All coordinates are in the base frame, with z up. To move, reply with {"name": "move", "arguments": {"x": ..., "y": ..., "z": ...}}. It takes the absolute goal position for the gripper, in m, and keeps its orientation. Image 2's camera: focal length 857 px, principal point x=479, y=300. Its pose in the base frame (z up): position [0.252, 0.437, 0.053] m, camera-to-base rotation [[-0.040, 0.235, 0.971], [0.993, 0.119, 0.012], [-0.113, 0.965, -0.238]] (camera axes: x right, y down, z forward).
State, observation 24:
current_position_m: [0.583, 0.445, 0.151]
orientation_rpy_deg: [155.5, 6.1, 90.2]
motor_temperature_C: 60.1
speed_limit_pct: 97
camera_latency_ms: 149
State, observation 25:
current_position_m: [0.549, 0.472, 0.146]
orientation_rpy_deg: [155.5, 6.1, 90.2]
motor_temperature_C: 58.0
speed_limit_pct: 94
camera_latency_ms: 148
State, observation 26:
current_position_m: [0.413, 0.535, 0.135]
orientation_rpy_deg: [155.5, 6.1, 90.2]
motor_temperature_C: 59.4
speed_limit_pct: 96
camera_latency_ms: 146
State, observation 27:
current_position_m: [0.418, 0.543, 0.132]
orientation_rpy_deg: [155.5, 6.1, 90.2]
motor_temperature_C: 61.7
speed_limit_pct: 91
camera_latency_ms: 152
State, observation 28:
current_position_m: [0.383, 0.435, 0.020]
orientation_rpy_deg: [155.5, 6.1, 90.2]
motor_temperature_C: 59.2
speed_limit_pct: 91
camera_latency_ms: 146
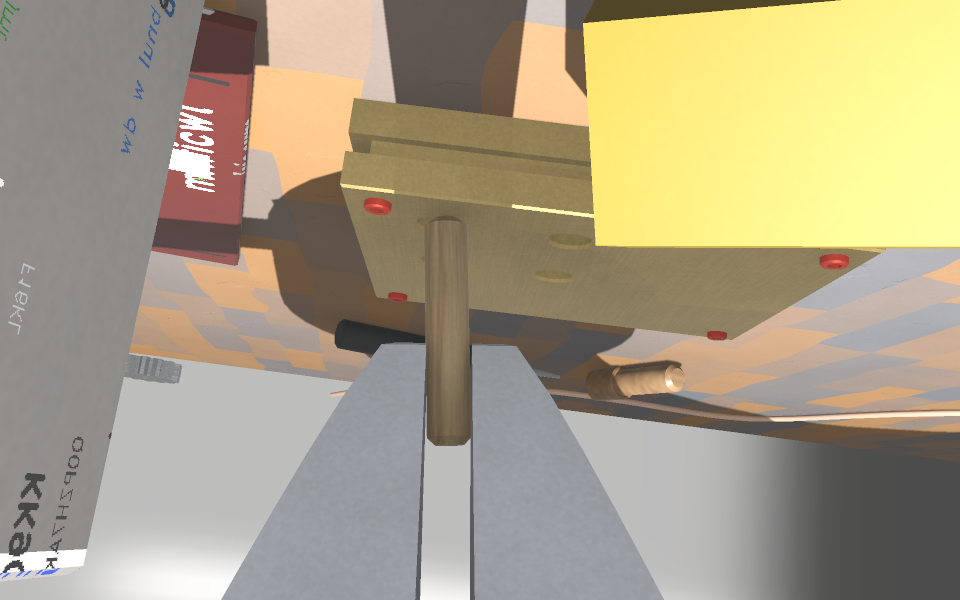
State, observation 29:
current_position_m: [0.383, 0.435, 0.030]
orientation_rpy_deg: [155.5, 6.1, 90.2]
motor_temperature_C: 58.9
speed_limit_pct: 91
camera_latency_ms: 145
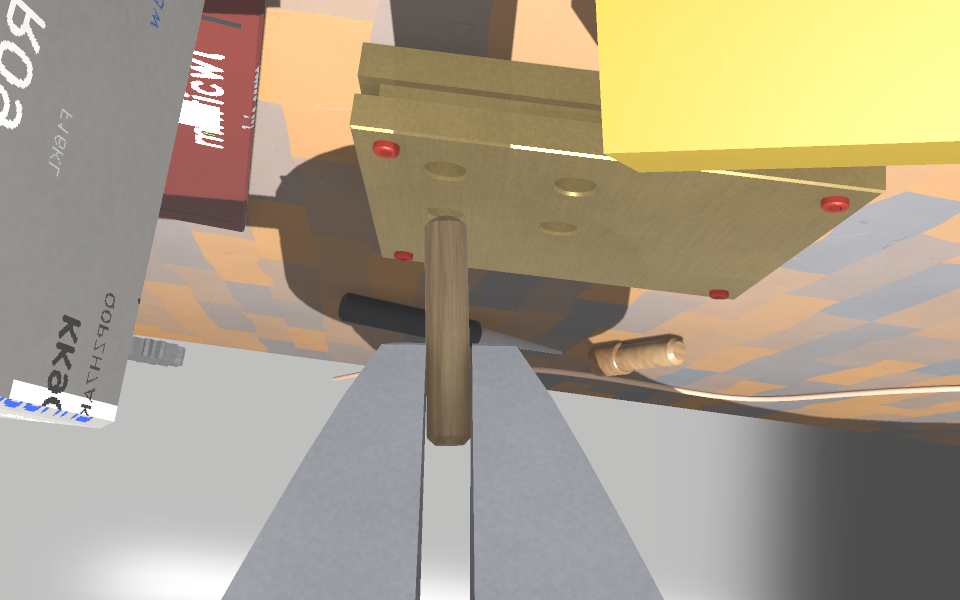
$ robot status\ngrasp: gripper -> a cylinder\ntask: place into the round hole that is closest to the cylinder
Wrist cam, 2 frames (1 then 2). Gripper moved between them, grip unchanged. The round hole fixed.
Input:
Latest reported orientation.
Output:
[155.5, 6.1, 90.2]
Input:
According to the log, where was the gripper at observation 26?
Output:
[0.413, 0.535, 0.135]
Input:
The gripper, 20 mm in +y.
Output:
{"name": "move", "arguments": {"x": 0.383, "y": 0.455, "z": 0.030}}
